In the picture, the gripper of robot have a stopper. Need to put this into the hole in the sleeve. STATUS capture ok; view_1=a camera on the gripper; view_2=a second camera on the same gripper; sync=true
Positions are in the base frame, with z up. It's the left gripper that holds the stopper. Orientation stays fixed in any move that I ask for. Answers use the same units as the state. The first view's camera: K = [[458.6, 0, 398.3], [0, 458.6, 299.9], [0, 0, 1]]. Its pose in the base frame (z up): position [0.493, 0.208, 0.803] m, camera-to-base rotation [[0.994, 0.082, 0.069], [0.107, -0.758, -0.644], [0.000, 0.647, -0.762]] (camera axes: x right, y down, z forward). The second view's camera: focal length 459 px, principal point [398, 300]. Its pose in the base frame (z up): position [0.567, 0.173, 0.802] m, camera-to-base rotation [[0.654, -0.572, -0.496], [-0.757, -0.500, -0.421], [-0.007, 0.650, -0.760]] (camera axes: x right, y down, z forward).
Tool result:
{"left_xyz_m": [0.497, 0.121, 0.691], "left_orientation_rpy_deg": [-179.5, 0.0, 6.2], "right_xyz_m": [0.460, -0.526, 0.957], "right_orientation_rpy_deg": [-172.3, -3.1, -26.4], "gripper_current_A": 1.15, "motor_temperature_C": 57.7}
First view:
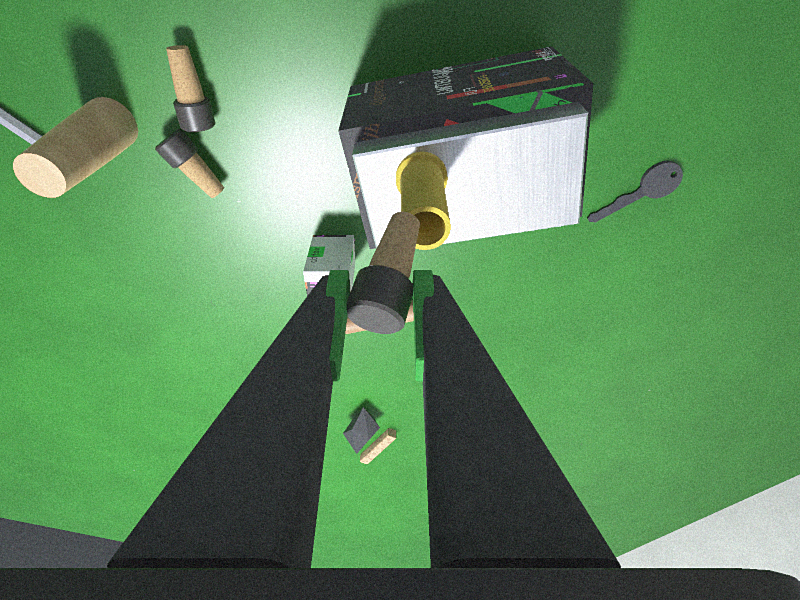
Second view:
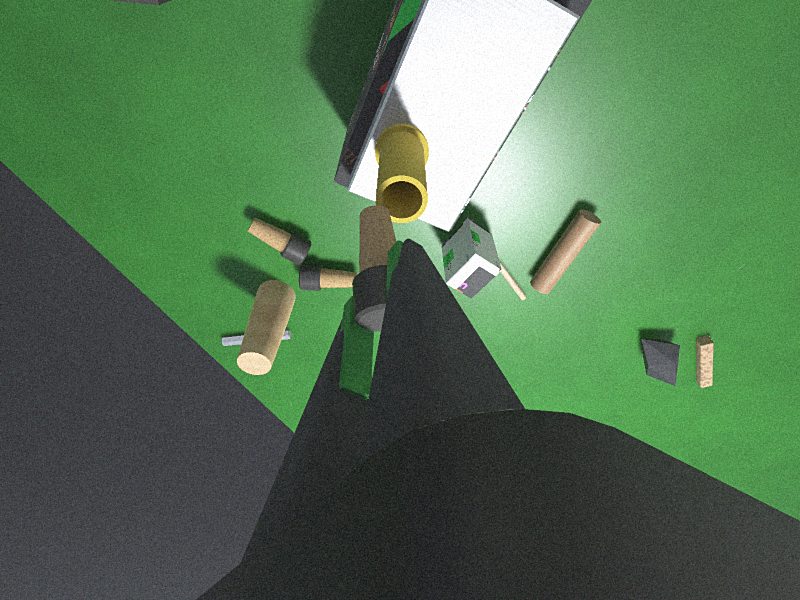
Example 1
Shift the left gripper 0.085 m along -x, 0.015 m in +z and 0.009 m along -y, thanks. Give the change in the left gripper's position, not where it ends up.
[-0.085, -0.009, 0.015]
